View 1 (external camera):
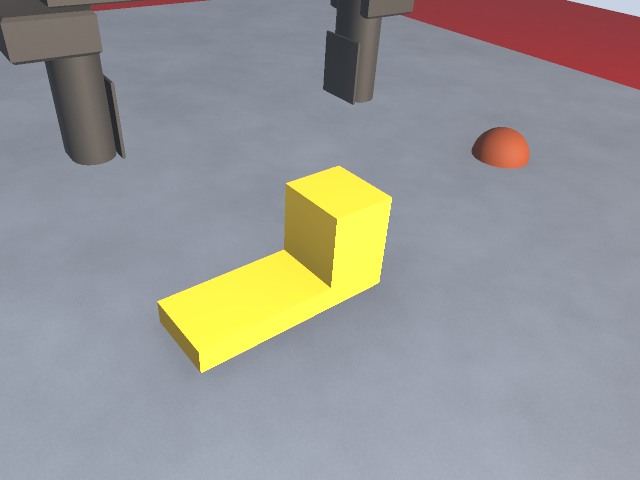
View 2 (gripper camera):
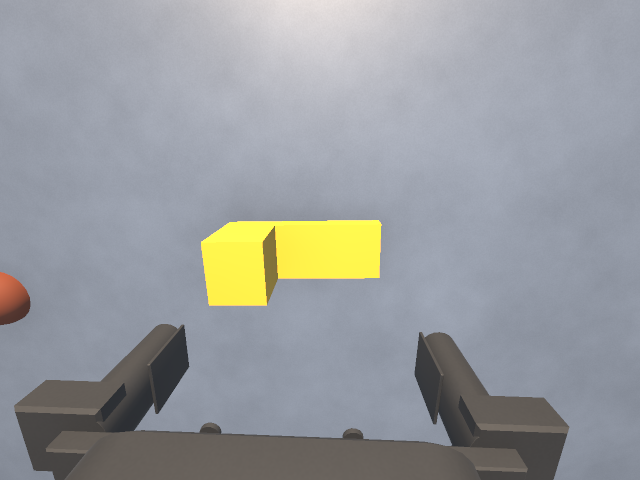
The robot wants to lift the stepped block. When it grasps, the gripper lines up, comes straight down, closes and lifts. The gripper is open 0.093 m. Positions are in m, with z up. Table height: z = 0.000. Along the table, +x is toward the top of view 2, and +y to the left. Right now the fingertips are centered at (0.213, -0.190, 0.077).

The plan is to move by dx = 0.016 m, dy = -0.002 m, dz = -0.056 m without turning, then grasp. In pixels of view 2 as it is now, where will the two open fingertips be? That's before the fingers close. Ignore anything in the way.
(232, 262) and (396, 266)

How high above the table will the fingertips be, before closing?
0.021 m

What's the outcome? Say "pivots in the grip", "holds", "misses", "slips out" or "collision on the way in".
collision on the way in
